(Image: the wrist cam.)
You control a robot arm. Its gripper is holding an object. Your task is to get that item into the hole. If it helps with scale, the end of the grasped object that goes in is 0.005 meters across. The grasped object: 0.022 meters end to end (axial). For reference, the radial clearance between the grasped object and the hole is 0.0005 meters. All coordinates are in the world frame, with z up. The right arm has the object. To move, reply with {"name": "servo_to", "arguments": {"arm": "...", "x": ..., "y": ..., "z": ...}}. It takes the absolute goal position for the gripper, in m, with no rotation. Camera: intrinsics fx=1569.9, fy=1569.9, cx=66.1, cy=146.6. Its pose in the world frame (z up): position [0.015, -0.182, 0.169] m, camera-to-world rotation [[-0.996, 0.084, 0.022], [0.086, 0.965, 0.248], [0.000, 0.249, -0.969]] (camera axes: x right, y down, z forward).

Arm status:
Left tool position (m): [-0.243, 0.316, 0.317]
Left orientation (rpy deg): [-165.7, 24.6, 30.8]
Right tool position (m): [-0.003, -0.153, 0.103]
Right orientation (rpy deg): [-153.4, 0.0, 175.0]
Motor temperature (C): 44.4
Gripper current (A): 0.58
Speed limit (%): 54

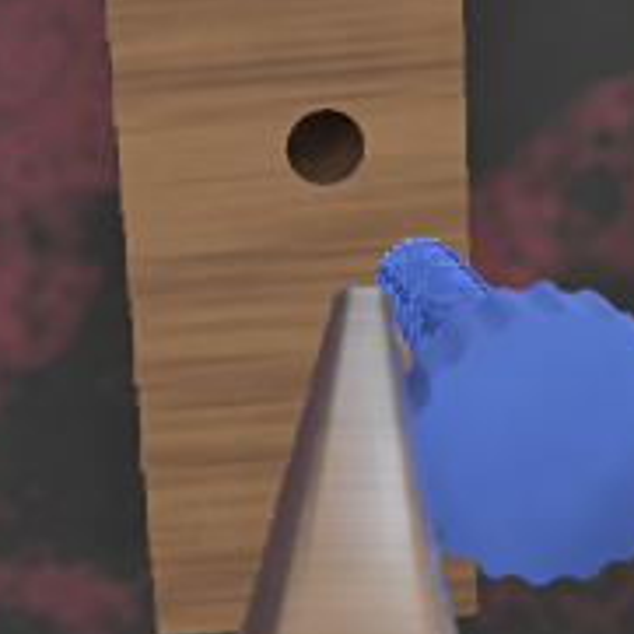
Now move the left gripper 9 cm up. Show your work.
Now at [-0.243, 0.316, 0.317]
Move by [0.000, 0.000, 0.090]
x: -0.243 + 0.000 = -0.243
y: 0.316 + 0.000 = 0.316
z: 0.317 + 0.090 = 0.407
Answer: {"name": "servo_to", "arguments": {"arm": "left", "x": -0.243, "y": 0.316, "z": 0.407}}
